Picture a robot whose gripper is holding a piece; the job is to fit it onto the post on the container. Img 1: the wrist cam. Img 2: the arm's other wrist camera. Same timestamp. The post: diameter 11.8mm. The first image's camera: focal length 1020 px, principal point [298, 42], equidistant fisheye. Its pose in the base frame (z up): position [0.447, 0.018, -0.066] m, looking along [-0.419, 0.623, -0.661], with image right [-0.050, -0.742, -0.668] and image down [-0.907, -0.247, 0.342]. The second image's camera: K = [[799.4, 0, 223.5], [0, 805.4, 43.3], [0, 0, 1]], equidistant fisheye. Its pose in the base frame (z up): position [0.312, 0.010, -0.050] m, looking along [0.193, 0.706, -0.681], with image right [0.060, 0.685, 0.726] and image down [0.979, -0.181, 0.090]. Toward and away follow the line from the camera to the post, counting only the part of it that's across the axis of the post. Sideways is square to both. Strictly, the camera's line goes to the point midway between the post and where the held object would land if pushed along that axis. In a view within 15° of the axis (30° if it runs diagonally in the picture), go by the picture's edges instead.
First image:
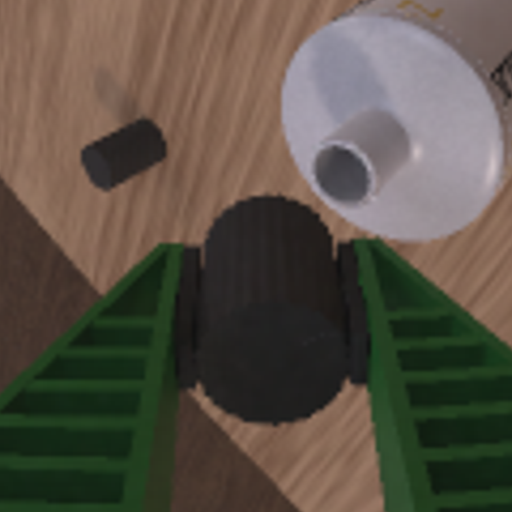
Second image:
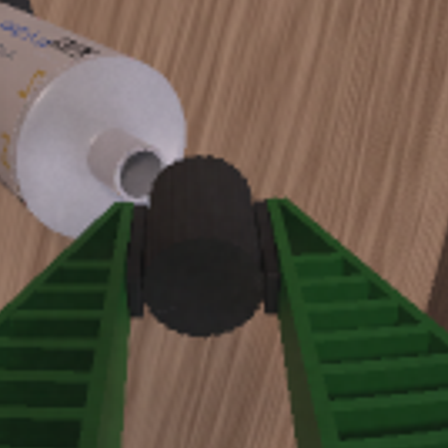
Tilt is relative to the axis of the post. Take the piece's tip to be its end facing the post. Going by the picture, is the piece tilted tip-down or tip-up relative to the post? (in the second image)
tip-up
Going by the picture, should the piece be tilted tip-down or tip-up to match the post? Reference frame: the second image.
tip-down
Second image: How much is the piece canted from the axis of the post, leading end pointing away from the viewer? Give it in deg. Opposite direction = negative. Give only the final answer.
23
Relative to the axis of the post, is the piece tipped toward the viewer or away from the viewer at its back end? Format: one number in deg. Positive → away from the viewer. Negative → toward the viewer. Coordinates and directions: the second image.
-23
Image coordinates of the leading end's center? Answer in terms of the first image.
[268, 252]
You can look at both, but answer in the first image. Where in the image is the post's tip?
[341, 174]
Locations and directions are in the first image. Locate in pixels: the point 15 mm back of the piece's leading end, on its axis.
[270, 312]
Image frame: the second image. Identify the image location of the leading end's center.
[200, 201]
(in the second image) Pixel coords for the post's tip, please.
[141, 174]
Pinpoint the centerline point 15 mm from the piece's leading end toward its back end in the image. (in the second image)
[201, 247]
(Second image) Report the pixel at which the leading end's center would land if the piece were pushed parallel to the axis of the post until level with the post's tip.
[141, 164]
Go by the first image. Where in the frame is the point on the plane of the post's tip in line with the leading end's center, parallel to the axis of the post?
[340, 186]
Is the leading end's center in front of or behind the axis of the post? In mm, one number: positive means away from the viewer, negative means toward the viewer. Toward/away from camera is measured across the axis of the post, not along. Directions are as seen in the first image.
1.7
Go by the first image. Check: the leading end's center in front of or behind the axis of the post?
Behind
